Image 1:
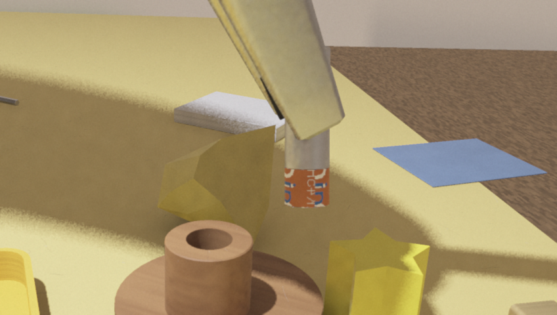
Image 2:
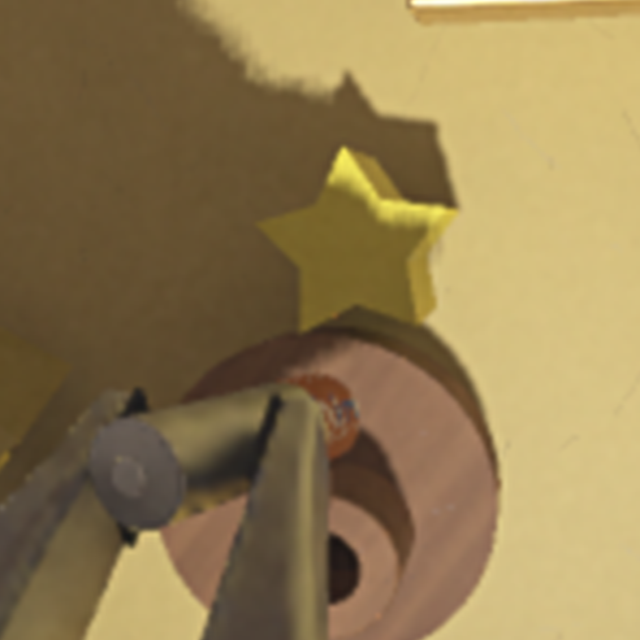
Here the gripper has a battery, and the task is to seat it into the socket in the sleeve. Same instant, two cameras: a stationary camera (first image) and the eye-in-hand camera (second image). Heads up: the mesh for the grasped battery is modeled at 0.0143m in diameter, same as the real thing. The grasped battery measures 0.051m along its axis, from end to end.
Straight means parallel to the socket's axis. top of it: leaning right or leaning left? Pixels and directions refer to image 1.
left
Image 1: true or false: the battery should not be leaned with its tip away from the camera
false
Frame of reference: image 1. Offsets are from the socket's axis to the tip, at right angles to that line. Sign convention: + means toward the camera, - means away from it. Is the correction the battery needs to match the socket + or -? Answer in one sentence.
The correction is +.
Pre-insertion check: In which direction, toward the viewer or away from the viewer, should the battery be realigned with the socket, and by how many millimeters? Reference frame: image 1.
Toward the viewer, 4 mm
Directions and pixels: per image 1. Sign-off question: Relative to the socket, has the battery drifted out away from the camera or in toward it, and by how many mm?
Out away from the camera, 4 mm
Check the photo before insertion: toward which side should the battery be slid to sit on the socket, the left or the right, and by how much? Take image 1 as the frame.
The left, 31 mm
